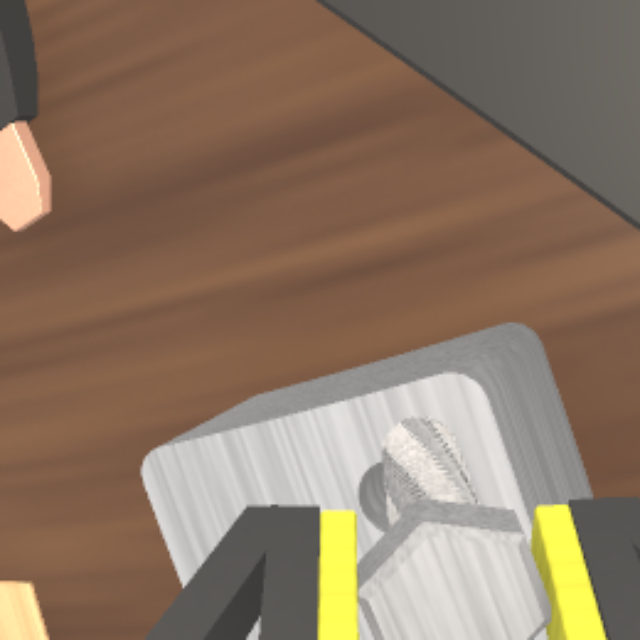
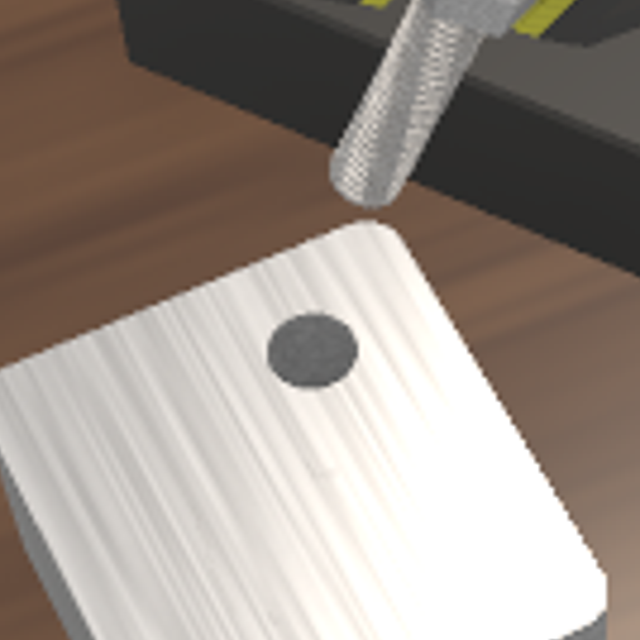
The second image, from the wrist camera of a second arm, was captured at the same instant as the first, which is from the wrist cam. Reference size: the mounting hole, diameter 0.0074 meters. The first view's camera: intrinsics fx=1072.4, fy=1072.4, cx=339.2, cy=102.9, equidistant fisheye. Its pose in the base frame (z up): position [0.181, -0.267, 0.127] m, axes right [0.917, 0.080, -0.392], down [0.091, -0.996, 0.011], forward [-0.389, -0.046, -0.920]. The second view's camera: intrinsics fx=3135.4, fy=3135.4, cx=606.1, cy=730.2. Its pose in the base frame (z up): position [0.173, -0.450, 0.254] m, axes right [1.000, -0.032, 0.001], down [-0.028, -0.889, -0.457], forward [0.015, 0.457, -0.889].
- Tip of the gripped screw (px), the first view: (419, 451)
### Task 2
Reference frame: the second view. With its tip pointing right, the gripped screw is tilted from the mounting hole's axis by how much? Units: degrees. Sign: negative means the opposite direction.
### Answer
-23
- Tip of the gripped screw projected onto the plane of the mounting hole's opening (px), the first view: (459, 414)
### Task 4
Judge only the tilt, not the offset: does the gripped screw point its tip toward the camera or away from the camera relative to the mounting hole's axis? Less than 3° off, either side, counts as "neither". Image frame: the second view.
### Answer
neither
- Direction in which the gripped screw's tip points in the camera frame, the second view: [-0.39, 0.48, 0.79]
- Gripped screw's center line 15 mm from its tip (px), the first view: (436, 523)
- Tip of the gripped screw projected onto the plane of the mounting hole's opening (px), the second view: (371, 257)
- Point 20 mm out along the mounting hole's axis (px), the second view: (290, 200)
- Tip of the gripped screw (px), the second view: (363, 179)
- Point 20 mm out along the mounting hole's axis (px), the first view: (301, 590)
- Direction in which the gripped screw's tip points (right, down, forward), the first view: [0.00, 0.01, 1.00]
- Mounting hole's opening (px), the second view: (312, 351)
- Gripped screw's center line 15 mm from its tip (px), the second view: (427, 57)
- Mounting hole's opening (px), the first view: (396, 498)
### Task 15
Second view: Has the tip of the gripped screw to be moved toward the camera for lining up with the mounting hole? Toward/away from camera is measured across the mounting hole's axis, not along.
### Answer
Yes
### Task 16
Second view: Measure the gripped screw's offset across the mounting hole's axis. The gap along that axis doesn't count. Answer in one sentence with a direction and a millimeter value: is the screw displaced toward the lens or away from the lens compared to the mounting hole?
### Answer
It is displaced 8.5 mm away from the lens.
